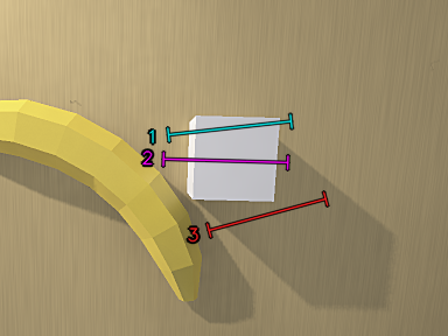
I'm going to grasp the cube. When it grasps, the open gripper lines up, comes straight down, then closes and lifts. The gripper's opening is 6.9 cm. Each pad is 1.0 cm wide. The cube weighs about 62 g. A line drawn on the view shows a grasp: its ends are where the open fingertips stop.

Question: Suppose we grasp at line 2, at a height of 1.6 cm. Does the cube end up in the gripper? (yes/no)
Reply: yes
